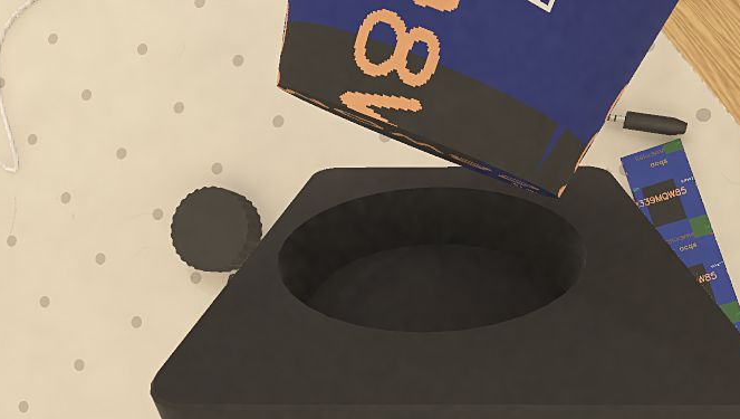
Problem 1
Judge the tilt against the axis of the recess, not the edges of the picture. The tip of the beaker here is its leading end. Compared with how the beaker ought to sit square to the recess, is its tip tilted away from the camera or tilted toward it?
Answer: Toward it
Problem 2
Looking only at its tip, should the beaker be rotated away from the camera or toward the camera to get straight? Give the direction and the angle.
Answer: Away from the camera, 19°
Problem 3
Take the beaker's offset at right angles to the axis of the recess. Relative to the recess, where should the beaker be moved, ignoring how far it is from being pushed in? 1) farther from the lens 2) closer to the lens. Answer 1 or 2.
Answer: 1
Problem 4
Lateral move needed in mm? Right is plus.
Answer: 1.2 mm
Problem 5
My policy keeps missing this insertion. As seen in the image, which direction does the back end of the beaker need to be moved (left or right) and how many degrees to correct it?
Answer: Left, 23 degrees
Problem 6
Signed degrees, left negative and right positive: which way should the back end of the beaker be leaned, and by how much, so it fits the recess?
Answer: -23°
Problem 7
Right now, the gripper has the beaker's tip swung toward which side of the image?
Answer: Left
